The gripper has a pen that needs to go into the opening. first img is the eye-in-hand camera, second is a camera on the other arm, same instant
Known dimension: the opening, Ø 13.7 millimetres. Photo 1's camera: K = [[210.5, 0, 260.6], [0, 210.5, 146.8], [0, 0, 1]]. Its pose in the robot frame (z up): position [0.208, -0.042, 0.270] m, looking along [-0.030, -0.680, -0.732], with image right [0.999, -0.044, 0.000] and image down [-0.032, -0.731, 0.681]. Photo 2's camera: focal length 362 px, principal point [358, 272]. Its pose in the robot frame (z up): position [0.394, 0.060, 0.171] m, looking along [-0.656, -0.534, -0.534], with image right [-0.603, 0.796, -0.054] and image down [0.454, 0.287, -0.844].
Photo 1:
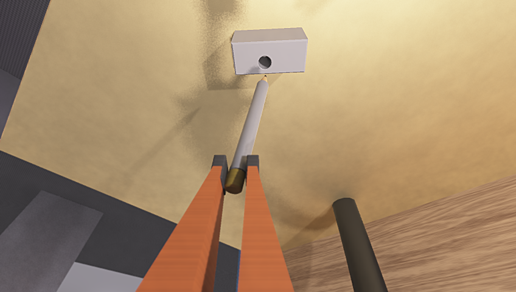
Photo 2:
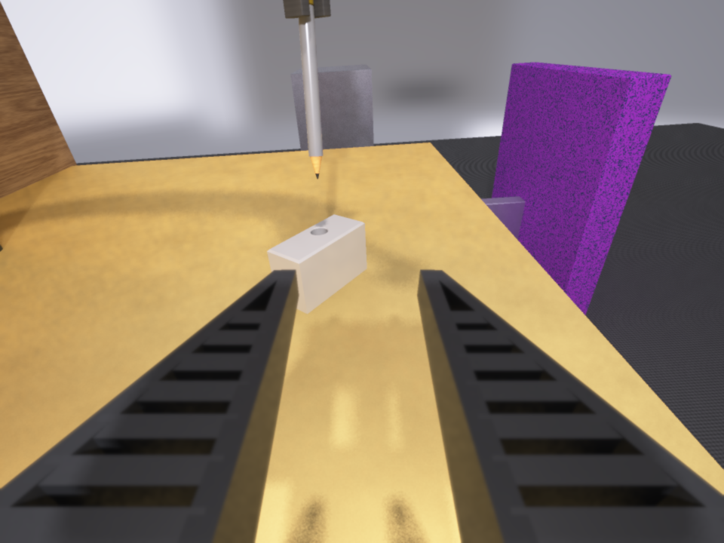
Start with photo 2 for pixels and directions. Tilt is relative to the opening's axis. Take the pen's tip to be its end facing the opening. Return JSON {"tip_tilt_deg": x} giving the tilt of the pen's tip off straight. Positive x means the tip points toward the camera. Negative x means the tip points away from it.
{"tip_tilt_deg": 11}
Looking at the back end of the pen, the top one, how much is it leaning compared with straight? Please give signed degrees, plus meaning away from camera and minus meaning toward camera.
+11°
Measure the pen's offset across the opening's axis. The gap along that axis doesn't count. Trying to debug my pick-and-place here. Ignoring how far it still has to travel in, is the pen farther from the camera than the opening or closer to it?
Closer
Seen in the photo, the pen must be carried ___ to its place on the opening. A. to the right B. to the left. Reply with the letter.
B
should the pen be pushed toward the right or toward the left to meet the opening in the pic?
toward the left
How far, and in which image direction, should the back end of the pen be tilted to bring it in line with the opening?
3° to the left
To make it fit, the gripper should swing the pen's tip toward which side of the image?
Right
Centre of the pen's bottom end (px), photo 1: [265, 75]
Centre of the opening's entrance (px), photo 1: [264, 62]
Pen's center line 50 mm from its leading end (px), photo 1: [255, 111]
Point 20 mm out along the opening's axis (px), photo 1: [265, 70]
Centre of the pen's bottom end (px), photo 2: [317, 178]
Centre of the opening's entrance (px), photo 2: [319, 231]
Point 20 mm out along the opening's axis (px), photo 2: [316, 207]
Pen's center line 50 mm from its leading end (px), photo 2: [312, 103]
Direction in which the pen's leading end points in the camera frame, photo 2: [0.03, 0.93, 0.36]
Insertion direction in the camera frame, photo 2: [0.05, 0.84, 0.53]
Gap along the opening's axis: 43 mm
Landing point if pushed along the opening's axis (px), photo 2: [323, 232]
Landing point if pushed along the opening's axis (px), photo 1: [264, 57]
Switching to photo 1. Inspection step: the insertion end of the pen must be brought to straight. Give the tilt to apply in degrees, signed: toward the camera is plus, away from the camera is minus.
-6°
